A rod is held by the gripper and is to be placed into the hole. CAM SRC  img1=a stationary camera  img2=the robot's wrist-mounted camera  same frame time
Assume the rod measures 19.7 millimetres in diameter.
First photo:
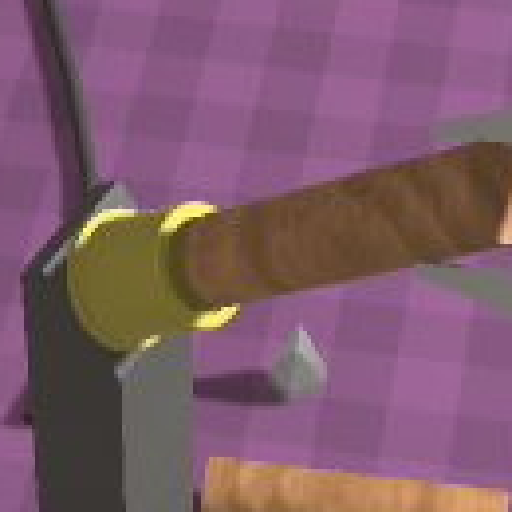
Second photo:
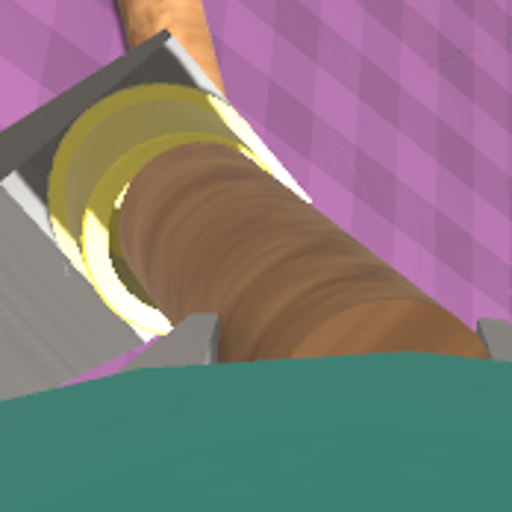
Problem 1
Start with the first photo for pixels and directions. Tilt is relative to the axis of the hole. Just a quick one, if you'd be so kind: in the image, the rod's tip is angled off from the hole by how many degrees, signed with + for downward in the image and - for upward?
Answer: +2°

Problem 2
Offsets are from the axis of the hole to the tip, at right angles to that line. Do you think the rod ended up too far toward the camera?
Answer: Yes
